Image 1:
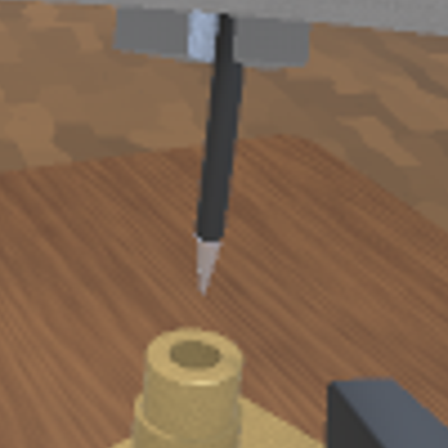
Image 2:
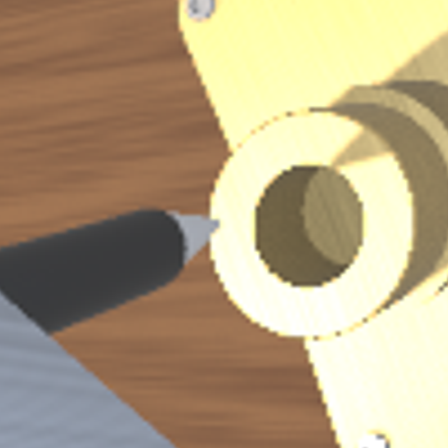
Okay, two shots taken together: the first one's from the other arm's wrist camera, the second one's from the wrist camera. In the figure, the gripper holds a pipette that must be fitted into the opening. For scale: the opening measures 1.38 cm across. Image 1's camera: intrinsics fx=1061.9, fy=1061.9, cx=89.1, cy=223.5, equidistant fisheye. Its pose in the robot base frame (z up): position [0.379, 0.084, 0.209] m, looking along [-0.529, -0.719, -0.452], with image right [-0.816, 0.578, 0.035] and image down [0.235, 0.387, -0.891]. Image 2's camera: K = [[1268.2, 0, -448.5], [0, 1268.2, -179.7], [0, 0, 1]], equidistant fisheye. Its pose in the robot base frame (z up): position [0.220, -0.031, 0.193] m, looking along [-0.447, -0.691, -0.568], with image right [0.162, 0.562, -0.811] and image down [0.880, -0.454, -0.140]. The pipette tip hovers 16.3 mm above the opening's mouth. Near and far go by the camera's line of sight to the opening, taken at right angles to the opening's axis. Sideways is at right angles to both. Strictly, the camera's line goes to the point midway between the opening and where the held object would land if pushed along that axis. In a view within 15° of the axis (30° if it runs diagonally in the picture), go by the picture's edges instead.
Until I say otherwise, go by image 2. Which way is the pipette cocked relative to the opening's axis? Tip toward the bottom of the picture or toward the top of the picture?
up
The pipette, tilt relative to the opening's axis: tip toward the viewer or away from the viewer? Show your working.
Tip at (216, 224)
30 mm back along its center line: (90, 269)
If it were straight, that would be at (65, 263)
The difference has a component of 22.7 px toward the viewer
At about 10.48 px/mm, that's 22.7 / 10.48 = 2.2 mm
Its tail end leans asin(2.2 / 30) = 4° that way, so its tip points away from the viewer
Answer: away
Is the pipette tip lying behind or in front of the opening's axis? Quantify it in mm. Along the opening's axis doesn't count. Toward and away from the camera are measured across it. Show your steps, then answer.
Image 2: tip at (216, 224), opening at (307, 226)
Image 1: tip at (201, 292), opening at (194, 354)
Let g be the gap along the axis, d the offset away from image 2's camera, and s the offset downward in image 2
s ≈ -3.2 mm
In image 2 it looks 8.9 mm out along the axis: 0.36 g + 0.93 d + 0.03 s = 8.9
In image 1 it looks 16.1 mm out along the axis: 0.83 g + 0.41 d - 0.37 s = 16.1
Solving: g = 16.3 mm, d = 3.4 mm
Answer: 3.4 mm behind
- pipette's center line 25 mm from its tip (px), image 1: (212, 208)
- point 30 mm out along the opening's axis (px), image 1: (205, 253)
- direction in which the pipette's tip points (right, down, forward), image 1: [-0.05, 0.85, 0.52]
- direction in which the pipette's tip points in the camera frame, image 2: [0.76, 0.14, 0.63]
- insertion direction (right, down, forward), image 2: [0.81, 0.14, 0.57]
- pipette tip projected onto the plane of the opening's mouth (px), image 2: (275, 207)
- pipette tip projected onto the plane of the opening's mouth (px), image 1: (196, 345)
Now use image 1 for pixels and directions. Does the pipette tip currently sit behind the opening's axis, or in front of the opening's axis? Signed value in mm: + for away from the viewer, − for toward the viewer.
4.6
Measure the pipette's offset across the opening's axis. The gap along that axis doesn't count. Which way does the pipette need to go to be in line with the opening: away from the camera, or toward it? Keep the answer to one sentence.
It needs to go toward the camera.
